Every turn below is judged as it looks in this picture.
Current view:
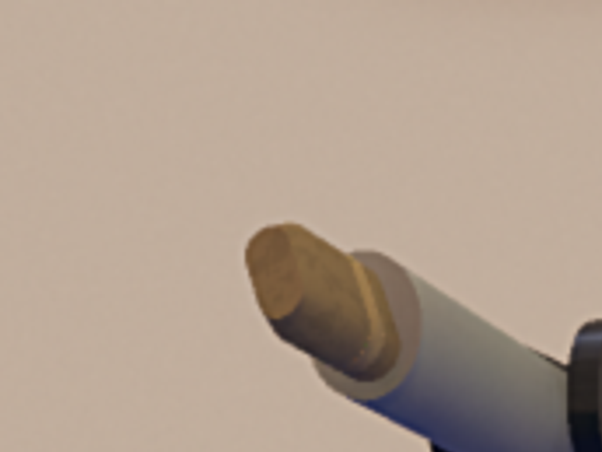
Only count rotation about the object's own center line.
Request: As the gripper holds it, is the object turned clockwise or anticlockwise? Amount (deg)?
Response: anticlockwise, 24 deg
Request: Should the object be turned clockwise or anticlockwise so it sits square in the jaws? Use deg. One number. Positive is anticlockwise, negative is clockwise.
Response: -24
